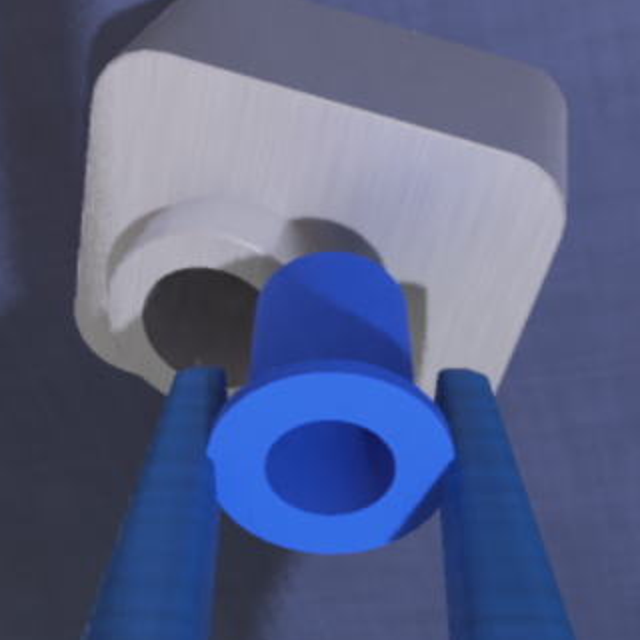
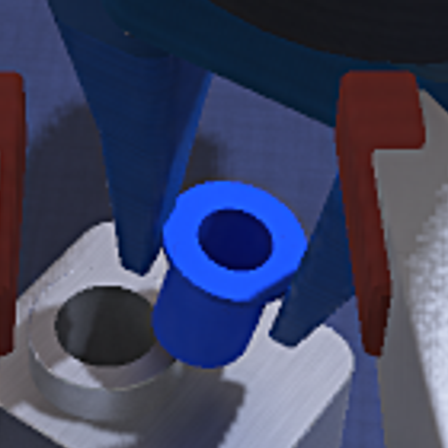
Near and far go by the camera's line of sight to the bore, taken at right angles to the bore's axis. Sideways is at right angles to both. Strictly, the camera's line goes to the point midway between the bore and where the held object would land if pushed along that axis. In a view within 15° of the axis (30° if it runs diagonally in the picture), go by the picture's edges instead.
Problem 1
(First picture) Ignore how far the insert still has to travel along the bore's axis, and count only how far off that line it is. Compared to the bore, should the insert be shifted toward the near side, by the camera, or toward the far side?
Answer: Toward the far side, 11 mm.
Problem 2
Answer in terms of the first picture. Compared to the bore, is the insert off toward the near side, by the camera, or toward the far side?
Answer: Toward the near side, 11 mm.
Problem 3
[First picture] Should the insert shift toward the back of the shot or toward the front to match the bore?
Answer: Toward the back
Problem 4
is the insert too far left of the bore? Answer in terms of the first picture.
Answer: no
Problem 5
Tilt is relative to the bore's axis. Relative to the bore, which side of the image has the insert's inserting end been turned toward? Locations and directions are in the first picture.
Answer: Left
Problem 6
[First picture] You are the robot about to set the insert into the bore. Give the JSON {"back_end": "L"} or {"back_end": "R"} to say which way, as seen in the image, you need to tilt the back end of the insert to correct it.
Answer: {"back_end": "L"}
